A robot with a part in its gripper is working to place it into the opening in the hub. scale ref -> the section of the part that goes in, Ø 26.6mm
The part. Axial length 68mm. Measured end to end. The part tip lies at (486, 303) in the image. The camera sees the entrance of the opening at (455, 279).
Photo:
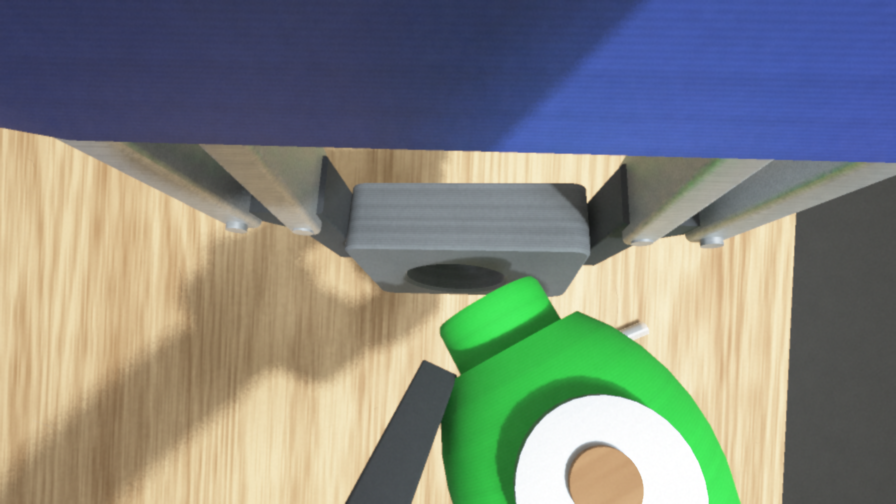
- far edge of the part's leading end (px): (482, 311)
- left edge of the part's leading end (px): (439, 328)
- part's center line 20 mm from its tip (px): (529, 380)
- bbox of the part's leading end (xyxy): [439, 276, 532, 329]
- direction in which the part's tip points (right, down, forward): [-0.47, -0.84, 0.26]
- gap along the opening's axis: 13.1 mm

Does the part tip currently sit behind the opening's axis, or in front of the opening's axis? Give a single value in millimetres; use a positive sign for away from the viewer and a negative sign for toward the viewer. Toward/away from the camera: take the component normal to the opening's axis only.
-27.1

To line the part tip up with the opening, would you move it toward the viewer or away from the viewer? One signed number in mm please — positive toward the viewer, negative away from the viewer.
-27.1

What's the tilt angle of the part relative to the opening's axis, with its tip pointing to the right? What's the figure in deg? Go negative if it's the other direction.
-31

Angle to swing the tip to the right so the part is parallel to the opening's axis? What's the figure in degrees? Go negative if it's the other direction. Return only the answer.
31

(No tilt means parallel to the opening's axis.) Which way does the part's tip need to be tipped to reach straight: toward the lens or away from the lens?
Away from the lens, by 3°.
